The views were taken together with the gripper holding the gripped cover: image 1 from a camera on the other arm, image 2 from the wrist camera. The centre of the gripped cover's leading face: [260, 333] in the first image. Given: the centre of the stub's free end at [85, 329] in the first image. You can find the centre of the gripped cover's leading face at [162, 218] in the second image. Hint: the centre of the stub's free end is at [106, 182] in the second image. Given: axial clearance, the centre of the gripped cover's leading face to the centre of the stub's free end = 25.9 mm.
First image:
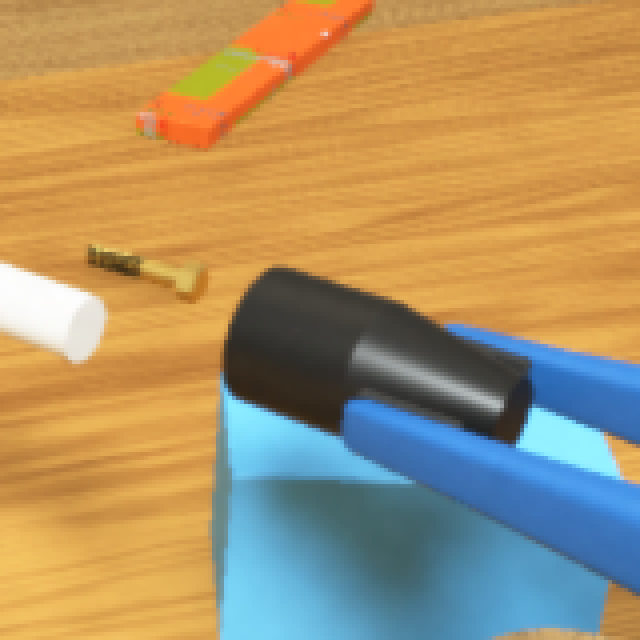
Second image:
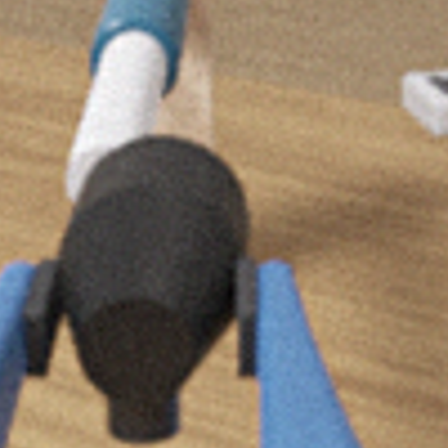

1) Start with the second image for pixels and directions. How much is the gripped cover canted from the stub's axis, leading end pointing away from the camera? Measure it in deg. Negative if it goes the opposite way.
1
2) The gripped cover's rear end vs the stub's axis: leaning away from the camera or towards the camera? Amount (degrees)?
1° towards
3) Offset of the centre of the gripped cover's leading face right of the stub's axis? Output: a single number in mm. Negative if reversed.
8
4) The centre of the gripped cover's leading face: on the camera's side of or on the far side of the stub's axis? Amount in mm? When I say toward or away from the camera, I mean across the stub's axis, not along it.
6 mm to the camera's side
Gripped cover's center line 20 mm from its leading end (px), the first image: [379, 373]
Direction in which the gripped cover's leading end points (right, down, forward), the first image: [-0.74, -0.29, 0.61]
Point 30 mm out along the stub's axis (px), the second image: [86, 262]
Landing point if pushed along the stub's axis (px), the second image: [171, 152]
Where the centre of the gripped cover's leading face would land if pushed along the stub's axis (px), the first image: [119, 284]
